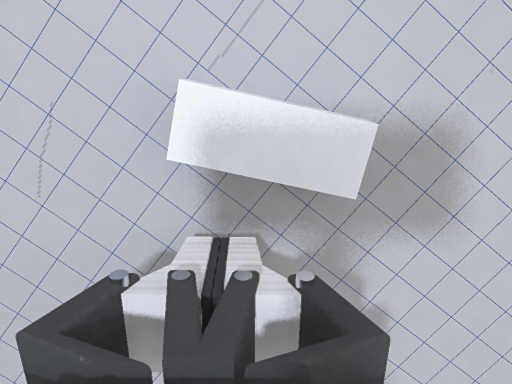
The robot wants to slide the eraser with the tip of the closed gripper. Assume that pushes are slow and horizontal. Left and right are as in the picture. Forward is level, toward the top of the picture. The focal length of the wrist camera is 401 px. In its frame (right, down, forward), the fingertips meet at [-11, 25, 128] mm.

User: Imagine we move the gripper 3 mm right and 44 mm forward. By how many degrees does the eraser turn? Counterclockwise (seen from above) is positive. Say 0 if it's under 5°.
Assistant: -20
